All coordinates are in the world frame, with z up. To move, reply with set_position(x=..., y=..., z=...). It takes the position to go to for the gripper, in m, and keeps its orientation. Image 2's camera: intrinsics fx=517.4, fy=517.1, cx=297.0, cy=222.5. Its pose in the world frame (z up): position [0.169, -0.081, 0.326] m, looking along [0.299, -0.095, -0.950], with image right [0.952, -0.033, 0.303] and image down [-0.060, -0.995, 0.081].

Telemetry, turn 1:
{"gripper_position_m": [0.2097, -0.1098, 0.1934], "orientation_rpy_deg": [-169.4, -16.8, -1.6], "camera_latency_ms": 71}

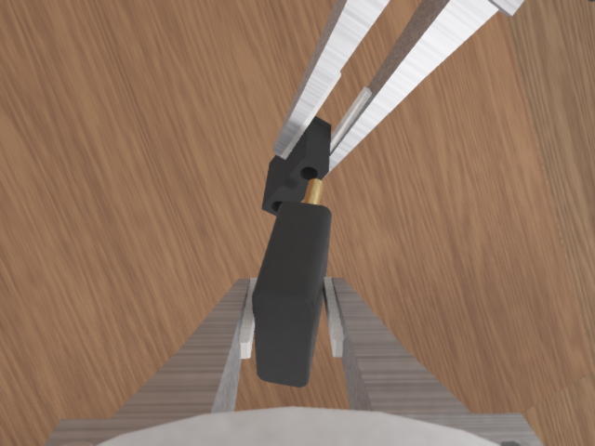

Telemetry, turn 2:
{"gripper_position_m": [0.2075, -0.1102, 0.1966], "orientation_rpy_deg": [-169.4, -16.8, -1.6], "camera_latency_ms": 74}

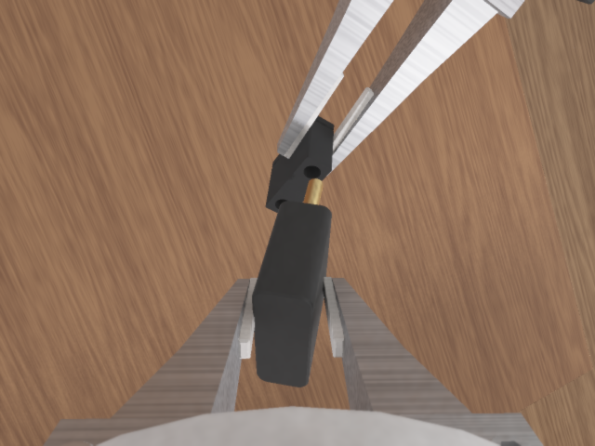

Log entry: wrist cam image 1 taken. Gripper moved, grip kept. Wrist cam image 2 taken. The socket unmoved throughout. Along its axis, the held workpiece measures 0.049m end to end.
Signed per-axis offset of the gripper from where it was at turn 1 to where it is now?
[-0.0022, -0.0004, 0.0032]
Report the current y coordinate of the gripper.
-0.1102 m
